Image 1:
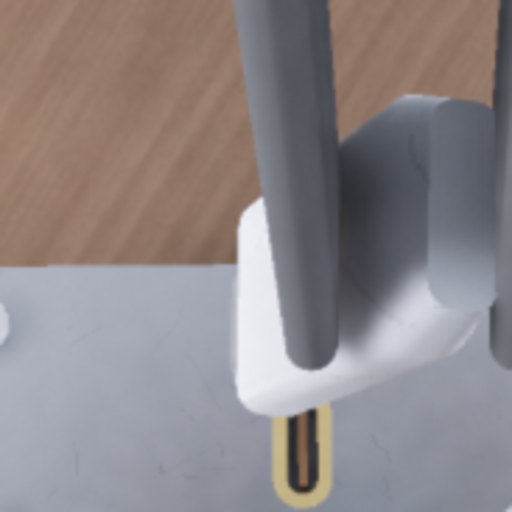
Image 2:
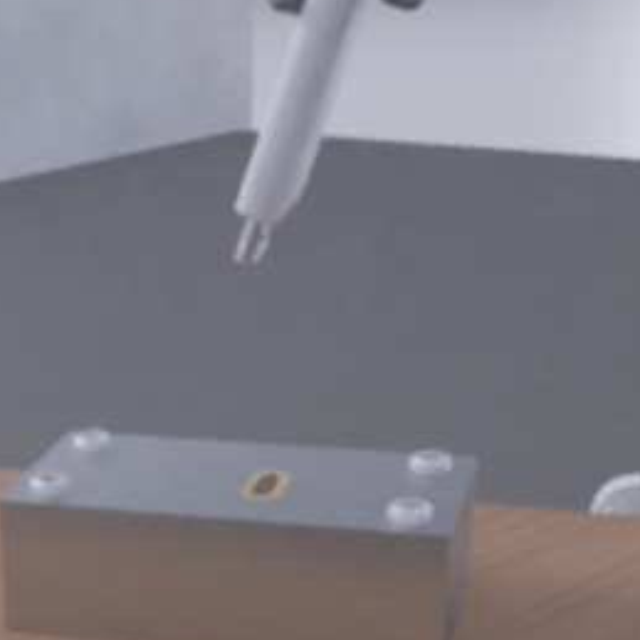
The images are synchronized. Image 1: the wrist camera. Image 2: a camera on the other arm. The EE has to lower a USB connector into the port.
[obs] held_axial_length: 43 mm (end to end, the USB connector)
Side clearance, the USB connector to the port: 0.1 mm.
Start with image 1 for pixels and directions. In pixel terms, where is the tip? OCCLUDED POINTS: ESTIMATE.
(246, 325)
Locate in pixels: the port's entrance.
(302, 446)
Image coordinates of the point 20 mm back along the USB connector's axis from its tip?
(331, 278)
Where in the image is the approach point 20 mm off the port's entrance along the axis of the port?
(294, 393)
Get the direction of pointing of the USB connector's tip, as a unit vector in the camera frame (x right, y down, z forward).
[-0.35, -0.02, 0.94]
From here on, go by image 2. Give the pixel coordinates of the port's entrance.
(266, 484)
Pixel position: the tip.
(250, 254)
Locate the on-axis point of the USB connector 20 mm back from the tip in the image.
(302, 104)
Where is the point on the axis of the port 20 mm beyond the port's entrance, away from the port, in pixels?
(268, 339)
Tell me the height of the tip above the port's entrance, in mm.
30
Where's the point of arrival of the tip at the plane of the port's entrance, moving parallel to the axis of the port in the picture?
(247, 476)
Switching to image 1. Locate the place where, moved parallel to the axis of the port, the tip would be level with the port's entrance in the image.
(266, 416)
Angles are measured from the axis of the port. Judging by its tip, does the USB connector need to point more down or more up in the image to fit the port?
down
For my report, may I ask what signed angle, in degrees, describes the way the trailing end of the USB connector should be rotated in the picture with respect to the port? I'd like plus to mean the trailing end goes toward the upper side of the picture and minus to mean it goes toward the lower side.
+5°
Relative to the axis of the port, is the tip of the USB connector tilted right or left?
Left
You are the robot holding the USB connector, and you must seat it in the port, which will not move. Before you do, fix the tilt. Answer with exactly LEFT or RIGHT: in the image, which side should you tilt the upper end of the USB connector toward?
LEFT
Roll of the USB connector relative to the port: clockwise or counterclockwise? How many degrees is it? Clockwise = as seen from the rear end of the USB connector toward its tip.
1 deg clockwise
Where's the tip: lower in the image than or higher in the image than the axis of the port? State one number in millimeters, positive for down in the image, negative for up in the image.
-3
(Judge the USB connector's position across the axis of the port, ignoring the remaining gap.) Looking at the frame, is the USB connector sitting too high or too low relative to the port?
Too high
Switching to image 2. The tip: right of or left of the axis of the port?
Left
